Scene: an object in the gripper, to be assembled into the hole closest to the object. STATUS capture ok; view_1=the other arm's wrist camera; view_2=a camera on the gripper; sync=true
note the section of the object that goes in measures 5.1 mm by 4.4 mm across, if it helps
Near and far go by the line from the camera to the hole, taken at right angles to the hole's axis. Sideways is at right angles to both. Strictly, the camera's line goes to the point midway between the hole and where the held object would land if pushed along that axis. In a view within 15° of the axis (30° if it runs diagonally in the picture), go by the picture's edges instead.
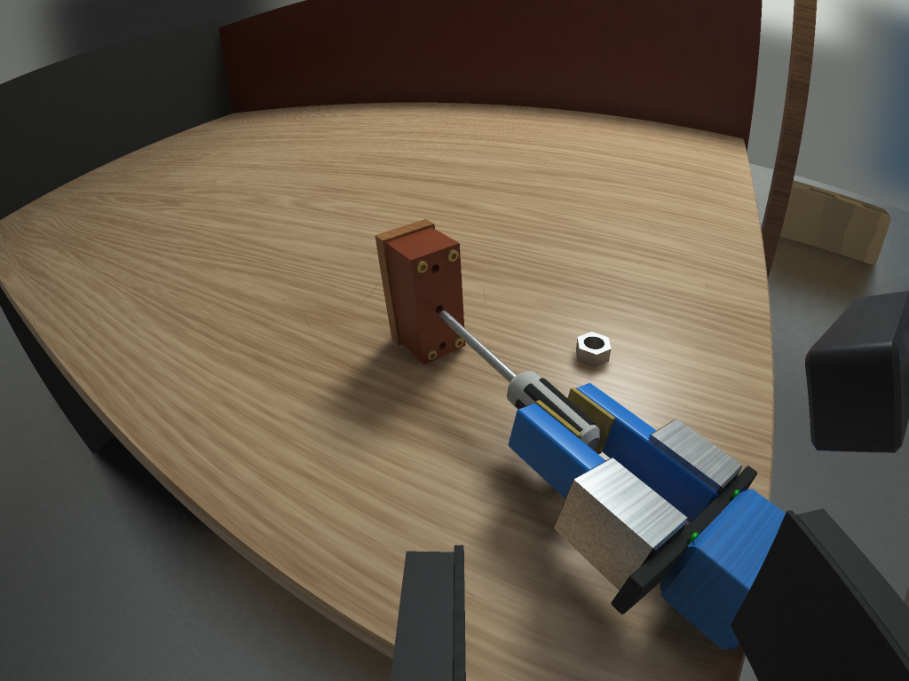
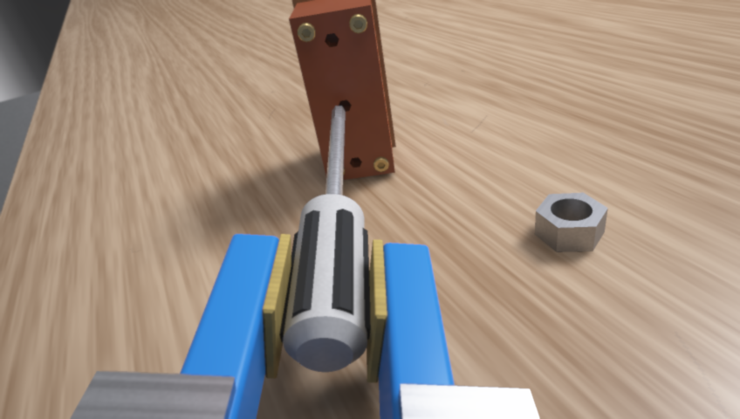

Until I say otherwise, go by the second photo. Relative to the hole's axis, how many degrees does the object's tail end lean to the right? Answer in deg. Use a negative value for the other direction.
1
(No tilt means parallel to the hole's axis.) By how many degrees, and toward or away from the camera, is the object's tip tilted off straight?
4 degrees, toward the camera.
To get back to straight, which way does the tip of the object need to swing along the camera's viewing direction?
Away from the camera
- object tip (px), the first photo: (442, 314)
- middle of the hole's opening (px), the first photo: (439, 309)
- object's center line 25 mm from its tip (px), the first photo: (468, 338)
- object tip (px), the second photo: (338, 110)
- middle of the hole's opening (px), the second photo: (344, 106)
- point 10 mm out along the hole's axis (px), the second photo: (344, 115)
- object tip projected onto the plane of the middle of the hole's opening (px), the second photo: (339, 104)
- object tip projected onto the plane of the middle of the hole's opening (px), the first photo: (436, 309)
